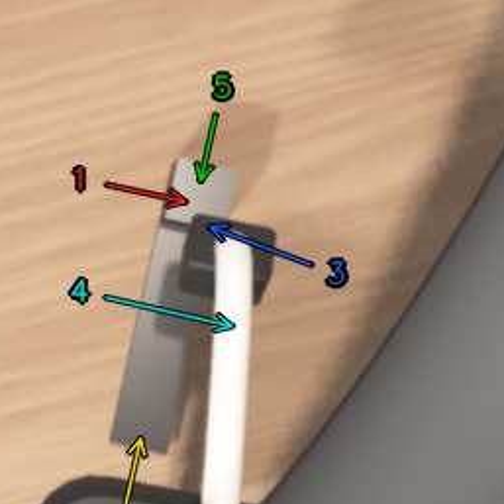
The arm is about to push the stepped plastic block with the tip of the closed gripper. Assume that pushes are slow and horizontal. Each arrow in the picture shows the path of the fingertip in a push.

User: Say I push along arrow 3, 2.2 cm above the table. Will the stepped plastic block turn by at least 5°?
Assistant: Yes

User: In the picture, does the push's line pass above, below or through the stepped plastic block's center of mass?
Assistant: Above it

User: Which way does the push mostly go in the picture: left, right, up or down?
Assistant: left

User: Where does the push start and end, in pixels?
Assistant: From (311, 264) to (210, 227)
